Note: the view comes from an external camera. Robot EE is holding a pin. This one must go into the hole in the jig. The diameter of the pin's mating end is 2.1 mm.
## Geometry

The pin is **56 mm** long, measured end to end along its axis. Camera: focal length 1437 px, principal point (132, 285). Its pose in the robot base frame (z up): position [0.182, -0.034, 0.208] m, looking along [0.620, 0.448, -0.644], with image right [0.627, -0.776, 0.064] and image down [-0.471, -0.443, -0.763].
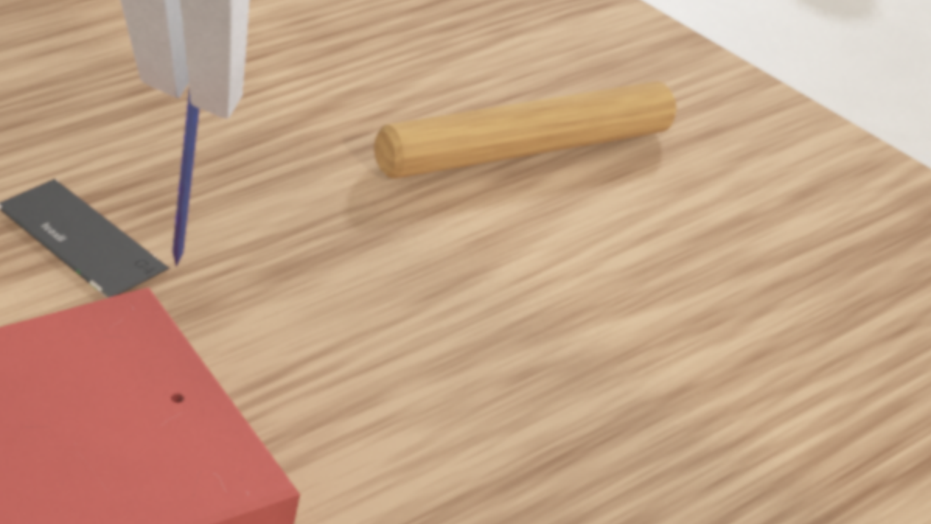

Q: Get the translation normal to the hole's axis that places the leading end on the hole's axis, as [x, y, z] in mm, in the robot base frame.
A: [3.2, -1.3, 0.0]
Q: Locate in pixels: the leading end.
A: (176, 266)
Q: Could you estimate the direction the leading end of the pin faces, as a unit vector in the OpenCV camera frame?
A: [-0.06, 0.76, 0.64]
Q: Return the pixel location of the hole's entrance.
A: (177, 397)
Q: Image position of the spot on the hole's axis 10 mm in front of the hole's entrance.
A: (182, 358)
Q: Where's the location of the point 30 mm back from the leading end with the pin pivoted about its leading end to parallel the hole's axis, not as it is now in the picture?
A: (192, 117)
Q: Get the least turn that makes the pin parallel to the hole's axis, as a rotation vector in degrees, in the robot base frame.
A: [0, 0, 0]
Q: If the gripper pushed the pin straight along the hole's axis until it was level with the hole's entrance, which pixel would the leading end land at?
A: (161, 403)
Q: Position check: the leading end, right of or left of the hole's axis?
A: Left
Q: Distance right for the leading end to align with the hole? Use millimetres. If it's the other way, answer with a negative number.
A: 2.8
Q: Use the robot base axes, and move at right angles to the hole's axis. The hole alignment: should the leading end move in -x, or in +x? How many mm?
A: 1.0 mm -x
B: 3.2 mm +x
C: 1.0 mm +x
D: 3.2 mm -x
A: B
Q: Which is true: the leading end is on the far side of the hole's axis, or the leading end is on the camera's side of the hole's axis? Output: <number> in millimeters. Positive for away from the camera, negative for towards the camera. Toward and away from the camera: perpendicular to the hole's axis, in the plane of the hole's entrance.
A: -1.9
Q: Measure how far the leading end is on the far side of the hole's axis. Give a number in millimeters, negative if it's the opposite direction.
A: -1.9
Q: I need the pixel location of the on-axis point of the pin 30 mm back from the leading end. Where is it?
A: (192, 117)
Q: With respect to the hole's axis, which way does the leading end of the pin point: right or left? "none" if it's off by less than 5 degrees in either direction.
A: none
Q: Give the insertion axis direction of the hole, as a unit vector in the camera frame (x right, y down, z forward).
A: [-0.06, 0.76, 0.64]
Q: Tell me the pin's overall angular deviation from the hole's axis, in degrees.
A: 0 degrees
